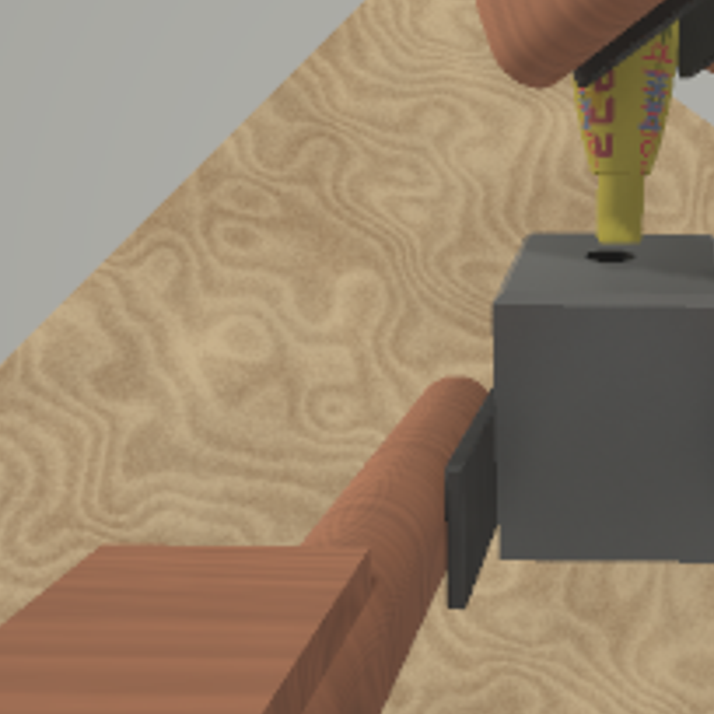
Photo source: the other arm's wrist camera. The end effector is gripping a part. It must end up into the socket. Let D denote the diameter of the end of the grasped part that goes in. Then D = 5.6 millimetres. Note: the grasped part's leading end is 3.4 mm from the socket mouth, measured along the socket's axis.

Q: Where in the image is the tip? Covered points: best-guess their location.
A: (619, 243)

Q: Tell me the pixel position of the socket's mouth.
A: (610, 256)

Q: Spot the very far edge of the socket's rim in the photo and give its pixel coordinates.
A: (610, 250)

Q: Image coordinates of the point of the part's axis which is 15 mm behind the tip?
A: (622, 119)

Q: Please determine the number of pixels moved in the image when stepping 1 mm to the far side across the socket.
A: 1.9

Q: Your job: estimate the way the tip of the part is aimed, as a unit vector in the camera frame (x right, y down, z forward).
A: [-0.02, 1.00, 0.06]

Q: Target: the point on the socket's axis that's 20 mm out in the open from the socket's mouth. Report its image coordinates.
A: (610, 99)

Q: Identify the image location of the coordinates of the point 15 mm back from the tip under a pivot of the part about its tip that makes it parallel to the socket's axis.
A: (619, 120)

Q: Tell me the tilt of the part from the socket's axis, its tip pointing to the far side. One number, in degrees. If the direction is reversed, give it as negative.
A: -14

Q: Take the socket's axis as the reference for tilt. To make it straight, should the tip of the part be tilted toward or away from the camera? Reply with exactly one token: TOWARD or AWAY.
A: AWAY

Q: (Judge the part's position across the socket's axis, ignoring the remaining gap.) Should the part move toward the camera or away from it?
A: away
